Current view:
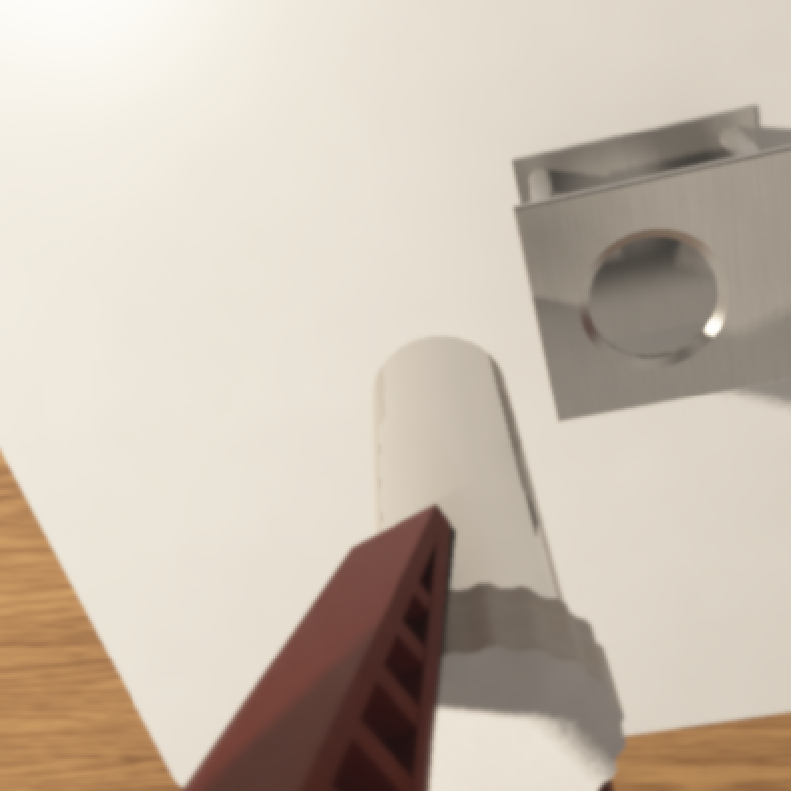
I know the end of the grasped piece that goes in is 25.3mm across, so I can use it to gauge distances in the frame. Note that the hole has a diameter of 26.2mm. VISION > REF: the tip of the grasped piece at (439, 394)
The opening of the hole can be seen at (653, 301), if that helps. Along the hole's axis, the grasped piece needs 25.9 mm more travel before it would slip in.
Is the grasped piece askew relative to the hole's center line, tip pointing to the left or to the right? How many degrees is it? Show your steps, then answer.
Tip at (439, 394)
50 mm back along its center line: (462, 559)
If it were straight, that would be at (419, 550)
The difference has a component of 40.2 px to the right
At about 6.9 px/mm, that's 40.2 / 6.9 = 5.8 mm
Its rear end leans asin(5.8 / 50) = 7° that way, so its tip points to the left
Answer: left, 7°

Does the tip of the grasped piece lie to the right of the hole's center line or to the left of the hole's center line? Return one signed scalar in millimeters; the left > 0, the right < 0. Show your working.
Tip at (439, 394), hole at (653, 301)
Gap along the axis ≈ 25.9 mm
Pushed straight in, it lands at (446, 339)
Its miss has a component of 210.2 px to the left
Scale that way ≈ 4.88 px/mm
Offset = 210.2 / 4.88 = 43.1 mm
Answer: 43.1

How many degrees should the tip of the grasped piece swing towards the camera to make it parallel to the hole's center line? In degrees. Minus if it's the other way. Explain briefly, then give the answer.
If it were straight, the grasped piece would be seen about 27° from end-on
It's seen about 29° from end-on
Its rear end leans 29 - 27 = 2° further from the camera, so its tip points nearer to the camera
Answer: -2

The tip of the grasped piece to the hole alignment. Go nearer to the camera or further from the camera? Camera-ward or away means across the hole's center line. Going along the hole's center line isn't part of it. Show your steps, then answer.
Tip at (439, 394), hole at (653, 301)
Gap along the axis ≈ 25.9 mm
Pushed straight in, it lands at (446, 339)
Its miss has a component of 15.0 px further from the camera
Scale that way ≈ 4.5 px/mm
Offset = 15.0 / 4.5 = 3.3 mm
Answer: nearer
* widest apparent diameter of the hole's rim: 132 px
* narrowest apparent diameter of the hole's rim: 118 px
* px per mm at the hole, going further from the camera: 4.6
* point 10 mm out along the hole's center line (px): (660, 319)
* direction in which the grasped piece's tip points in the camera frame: [-0.08, -0.51, 0.86]
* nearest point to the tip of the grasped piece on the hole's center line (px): (672, 353)
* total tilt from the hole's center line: 7°
